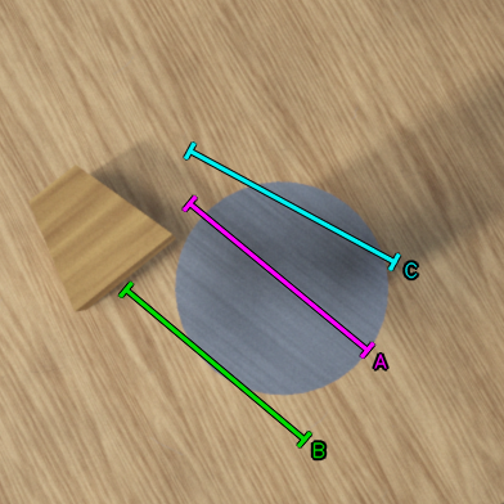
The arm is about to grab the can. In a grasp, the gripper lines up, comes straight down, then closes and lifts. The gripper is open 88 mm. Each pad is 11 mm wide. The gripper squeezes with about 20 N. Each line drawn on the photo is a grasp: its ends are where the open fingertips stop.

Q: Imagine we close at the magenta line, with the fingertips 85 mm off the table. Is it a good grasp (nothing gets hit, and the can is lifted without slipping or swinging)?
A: Yes.
